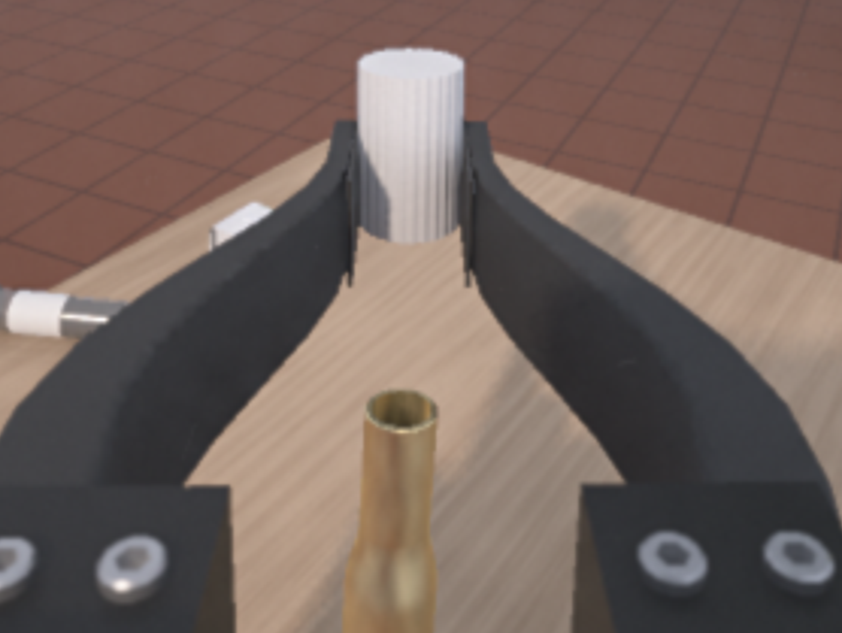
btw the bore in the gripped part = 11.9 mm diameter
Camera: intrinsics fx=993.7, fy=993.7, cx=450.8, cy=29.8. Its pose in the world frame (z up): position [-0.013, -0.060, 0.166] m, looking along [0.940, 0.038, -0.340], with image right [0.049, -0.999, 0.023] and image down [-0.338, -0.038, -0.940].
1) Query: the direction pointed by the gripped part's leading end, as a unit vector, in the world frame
[-0.09, -0.01, -1.00]

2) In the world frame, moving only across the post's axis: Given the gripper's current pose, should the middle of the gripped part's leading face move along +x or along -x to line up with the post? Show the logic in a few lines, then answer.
Move right ≈ 0.5 mm, along [0.05, -1.00, -0.04]
Move to the far side ≈ -15.7 mm, along [0.99, 0.06, -0.12]
x: 0.5 × 0.05 + -15.7 × 0.99 = -15.5 mm
=> -x

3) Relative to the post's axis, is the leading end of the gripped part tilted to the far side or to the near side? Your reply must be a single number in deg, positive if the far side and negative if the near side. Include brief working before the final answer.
Leading end at [409, 220]
20 mm back along its center line: [411, 95]
If it were straight, that would be at [417, 94]
The difference has a component of 1.2 px to the near side
At about 1.93 px/mm, that's 1.2 / 1.93 = 0.6 mm
Its rear end leans asin(0.6 / 20) = 2° that way, so its leading end points to the far side
=> 2

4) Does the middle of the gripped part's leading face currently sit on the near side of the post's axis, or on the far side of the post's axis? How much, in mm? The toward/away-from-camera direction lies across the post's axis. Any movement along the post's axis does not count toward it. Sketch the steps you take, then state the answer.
Leading end at [409, 220], post at [401, 408]
Gap along the axis ≈ 21.7 mm
Pushed straight on, it lands at [401, 349]
Its miss has a component of 59.1 px to the far side
Scale that way ≈ 3.76 px/mm
Offset = 59.1 / 3.76 = 15.7 mm
=> far side, 15.7 mm

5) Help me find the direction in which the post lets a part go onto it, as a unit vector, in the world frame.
[-0.13, 0.04, -0.99]

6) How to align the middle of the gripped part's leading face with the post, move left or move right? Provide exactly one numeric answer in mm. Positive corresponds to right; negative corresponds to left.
0.5

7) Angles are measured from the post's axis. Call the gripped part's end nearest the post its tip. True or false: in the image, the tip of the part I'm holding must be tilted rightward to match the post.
False

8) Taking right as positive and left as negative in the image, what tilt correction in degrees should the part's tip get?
-3°
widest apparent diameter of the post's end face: 73 px
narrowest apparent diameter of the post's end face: 43 px
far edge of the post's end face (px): [402, 387]
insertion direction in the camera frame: [-0.07, 0.97, 0.22]
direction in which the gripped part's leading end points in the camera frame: [-0.02, 0.97, 0.25]
